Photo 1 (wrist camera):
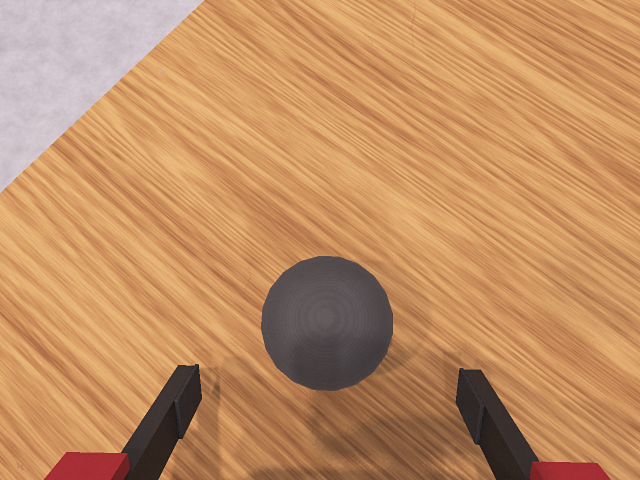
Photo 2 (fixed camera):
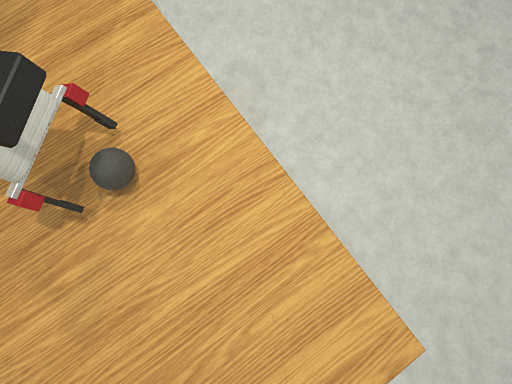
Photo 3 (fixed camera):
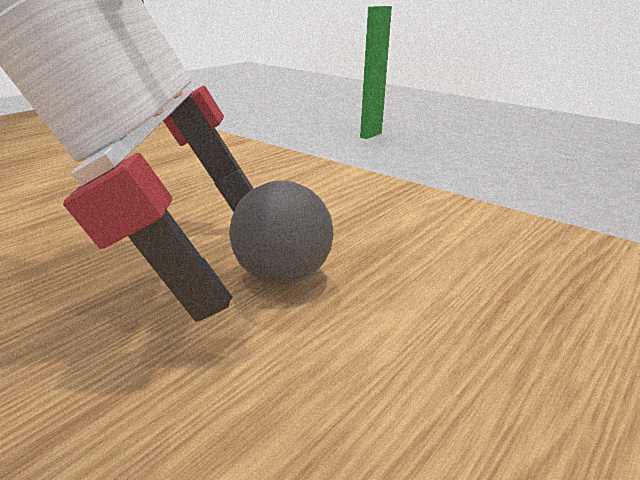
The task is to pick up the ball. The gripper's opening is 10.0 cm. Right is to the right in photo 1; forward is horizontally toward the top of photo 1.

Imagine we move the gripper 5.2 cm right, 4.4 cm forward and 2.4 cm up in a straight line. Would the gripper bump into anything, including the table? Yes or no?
Yes
